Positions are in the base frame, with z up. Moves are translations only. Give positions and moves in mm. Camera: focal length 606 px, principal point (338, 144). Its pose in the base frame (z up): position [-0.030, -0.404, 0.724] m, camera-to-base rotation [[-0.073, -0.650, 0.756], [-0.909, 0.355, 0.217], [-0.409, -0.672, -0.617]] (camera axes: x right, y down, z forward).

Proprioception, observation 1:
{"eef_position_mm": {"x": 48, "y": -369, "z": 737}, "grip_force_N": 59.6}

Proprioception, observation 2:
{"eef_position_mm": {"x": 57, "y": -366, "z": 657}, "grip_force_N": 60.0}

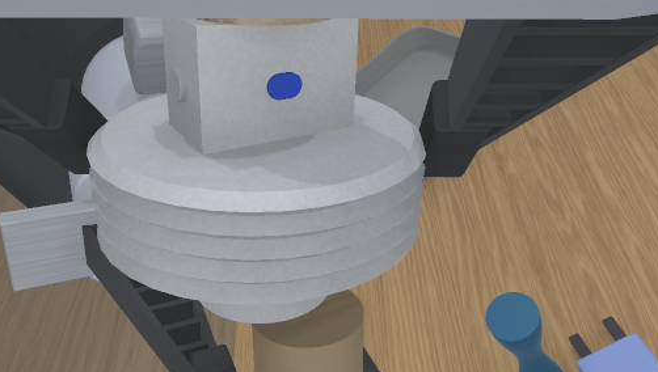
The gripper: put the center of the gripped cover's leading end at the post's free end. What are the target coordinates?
{"x": 53, "y": -372, "z": 649}

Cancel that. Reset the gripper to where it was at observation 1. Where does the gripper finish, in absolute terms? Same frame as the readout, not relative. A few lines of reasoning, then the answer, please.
Now at {"x": 57, "y": -366, "z": 657}
Move by {"x": -9, "y": -3, "z": 80}
x: 57 - 9 = 48
y: -366 - 3 = -369
z: 657 + 80 = 737
Final answer: {"x": 48, "y": -369, "z": 737}

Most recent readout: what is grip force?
60.0 N
